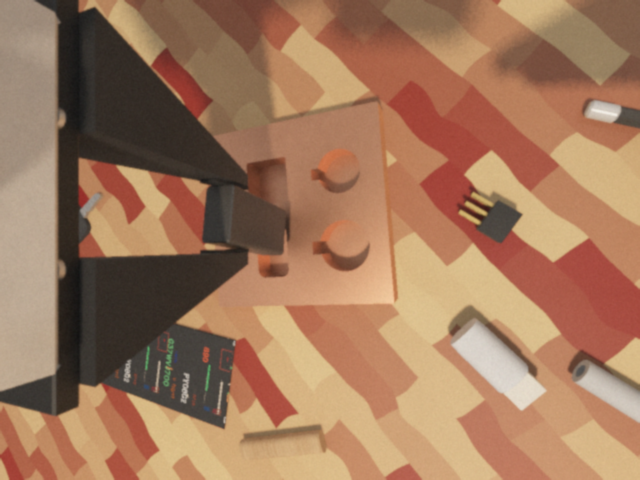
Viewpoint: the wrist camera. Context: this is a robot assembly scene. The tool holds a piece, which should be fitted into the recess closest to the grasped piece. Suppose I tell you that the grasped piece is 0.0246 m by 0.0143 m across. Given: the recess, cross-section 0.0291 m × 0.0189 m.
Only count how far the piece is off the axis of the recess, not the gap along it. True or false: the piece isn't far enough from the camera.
True

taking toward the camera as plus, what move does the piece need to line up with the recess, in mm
-7 mm

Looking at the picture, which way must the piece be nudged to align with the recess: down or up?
Down

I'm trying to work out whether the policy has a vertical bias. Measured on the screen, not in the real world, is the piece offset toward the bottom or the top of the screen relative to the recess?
Top

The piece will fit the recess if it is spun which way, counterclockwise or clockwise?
counterclockwise

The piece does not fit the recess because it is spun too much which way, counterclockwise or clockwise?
clockwise

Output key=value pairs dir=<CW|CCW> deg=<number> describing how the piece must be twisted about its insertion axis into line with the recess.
dir=CCW deg=4

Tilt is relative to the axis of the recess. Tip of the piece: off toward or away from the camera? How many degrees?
Toward, 3°

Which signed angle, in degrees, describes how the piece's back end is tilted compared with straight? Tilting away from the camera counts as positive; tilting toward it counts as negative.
+3°

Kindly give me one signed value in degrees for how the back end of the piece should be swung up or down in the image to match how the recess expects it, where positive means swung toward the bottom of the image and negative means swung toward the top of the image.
+9°
